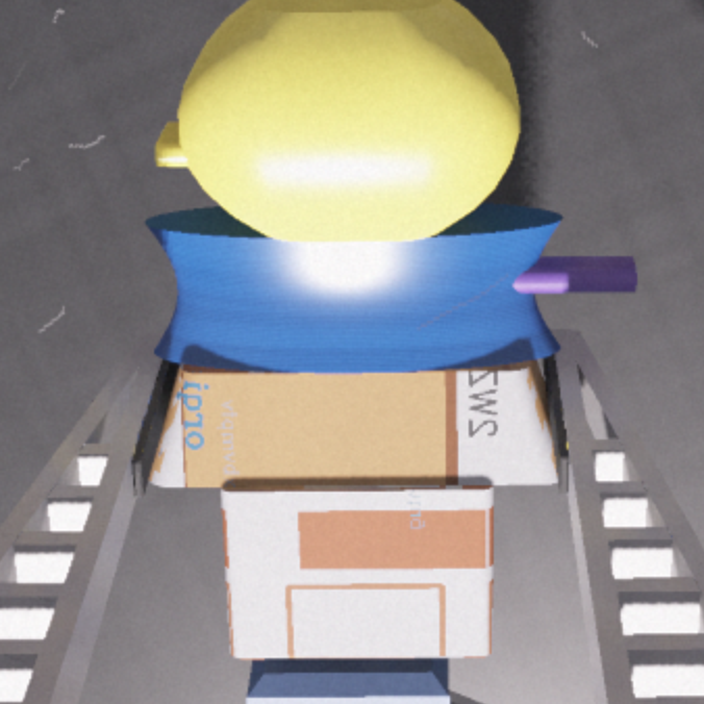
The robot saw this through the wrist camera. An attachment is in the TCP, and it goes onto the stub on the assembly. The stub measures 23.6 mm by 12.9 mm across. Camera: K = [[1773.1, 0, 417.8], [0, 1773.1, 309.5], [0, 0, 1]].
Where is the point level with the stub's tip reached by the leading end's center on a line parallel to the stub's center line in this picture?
(365, 649)

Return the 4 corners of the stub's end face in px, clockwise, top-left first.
(270, 629), (431, 628), (431, 672), (264, 673)

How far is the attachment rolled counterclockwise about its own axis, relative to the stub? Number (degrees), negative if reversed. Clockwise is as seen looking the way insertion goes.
0

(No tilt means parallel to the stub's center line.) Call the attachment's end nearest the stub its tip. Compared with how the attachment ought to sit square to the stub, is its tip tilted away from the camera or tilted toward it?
Toward it

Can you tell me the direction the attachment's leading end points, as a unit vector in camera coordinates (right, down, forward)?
[0.01, 0.94, 0.35]

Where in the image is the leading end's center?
(364, 615)

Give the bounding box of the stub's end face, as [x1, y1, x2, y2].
[264, 628, 431, 673]

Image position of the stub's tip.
(349, 650)

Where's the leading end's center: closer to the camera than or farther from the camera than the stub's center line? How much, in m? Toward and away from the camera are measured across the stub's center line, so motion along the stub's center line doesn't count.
Farther, 0.0001 m

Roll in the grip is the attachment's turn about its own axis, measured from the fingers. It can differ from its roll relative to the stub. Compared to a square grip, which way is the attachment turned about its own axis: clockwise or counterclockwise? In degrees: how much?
0°
